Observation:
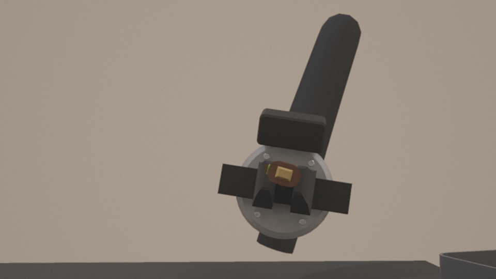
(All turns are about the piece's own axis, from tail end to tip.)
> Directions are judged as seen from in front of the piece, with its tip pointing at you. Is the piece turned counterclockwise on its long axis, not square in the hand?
No
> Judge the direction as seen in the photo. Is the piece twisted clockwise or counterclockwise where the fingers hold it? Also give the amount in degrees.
7° clockwise
